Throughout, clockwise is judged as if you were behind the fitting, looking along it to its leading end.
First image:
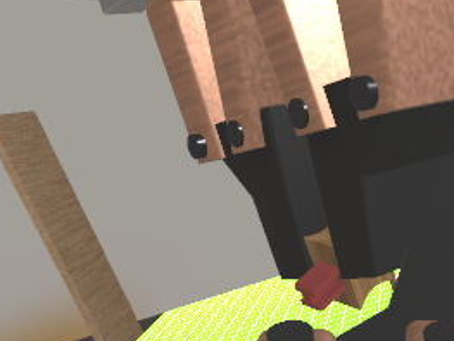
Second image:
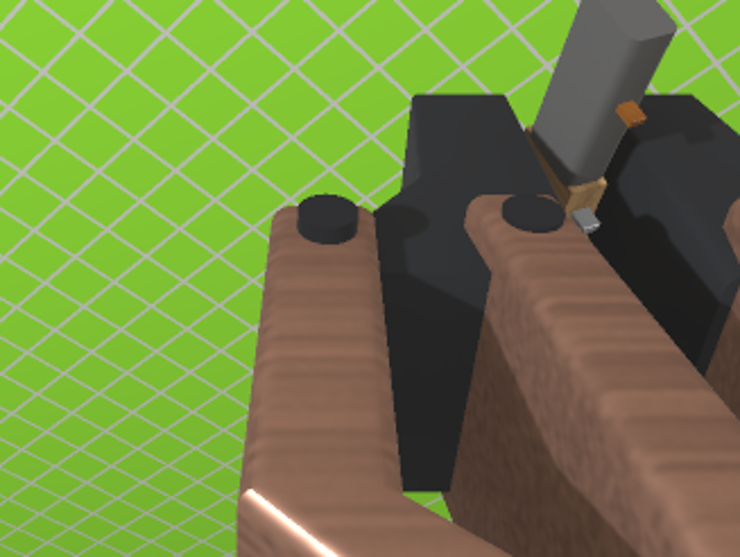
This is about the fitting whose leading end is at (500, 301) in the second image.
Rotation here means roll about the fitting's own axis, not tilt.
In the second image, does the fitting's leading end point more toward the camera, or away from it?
Away
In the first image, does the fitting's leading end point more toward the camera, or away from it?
Toward
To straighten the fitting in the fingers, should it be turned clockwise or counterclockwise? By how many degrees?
Clockwise, 19 degrees
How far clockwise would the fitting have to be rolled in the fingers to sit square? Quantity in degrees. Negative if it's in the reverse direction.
19
